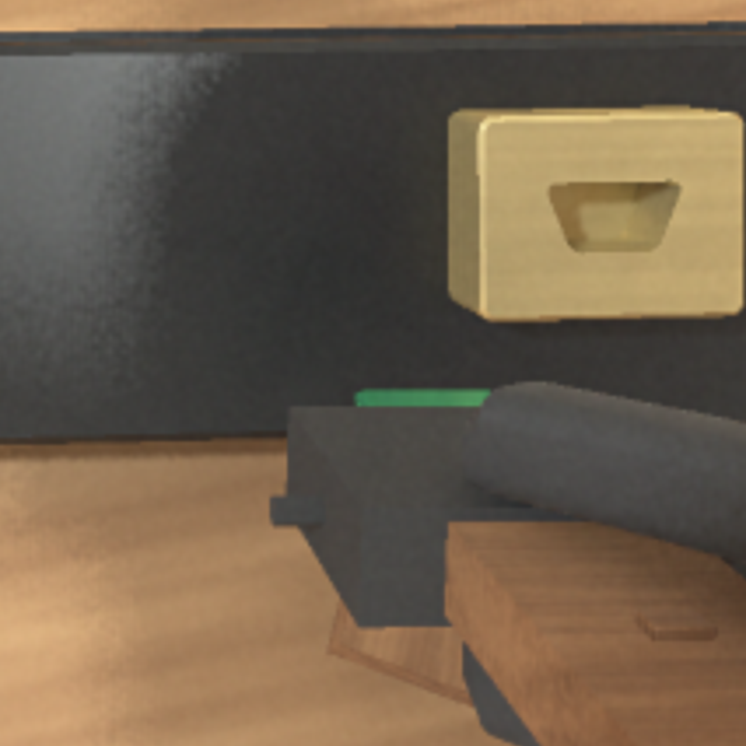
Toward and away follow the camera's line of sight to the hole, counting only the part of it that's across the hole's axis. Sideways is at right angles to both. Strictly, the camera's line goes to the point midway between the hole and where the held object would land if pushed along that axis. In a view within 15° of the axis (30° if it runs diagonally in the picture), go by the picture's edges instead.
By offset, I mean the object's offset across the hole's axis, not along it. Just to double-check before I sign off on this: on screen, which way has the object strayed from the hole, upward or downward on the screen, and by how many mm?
Downward, 21.2 mm

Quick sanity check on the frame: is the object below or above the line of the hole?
Below

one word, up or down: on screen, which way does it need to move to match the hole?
up

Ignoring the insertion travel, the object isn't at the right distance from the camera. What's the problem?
It's too close to the camera.

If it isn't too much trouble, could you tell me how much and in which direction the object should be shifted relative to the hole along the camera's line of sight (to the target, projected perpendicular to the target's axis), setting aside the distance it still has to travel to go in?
10.3 mm away from the camera

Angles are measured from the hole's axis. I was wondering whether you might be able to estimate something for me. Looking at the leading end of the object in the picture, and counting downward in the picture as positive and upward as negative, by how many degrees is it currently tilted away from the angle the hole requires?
-4°

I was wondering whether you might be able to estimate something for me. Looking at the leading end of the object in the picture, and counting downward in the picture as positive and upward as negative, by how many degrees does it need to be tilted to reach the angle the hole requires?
+4°

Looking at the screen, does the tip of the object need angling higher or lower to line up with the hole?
Lower
